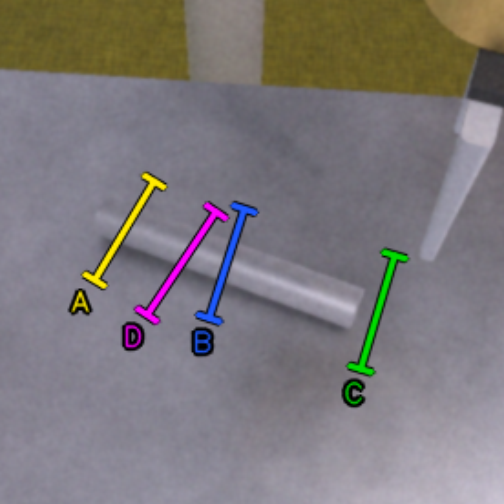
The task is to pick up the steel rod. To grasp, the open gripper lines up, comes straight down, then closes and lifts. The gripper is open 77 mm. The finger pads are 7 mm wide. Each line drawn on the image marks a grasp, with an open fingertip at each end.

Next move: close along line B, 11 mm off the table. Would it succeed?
Yes.
